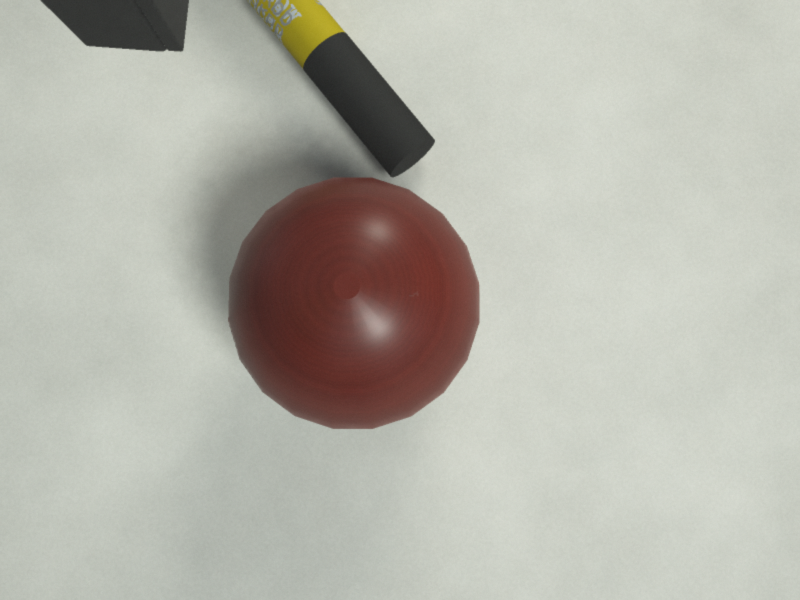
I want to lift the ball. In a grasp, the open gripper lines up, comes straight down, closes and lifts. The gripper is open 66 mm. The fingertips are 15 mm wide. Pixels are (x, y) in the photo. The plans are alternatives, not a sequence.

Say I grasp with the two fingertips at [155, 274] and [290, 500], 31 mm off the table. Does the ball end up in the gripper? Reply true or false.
false

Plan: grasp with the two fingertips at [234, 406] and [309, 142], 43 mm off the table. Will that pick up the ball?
No.

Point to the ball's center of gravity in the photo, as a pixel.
[354, 303]
